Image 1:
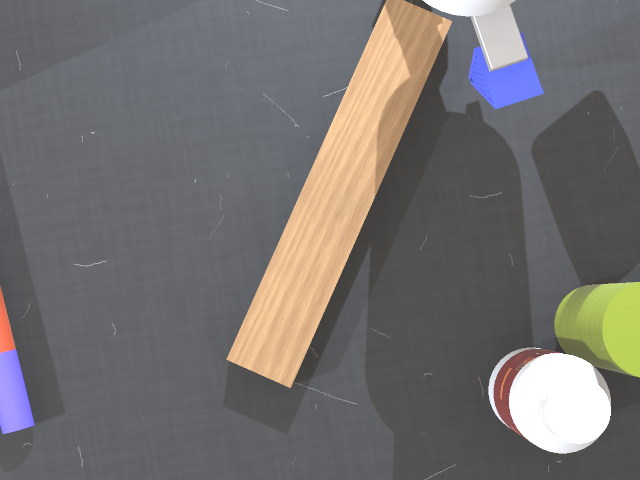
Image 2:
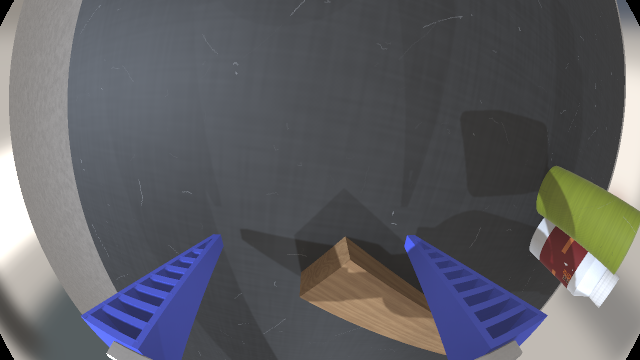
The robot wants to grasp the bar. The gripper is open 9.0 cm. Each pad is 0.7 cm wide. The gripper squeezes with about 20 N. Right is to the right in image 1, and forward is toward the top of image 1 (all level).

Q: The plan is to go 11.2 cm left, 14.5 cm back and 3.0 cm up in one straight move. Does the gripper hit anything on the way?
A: No
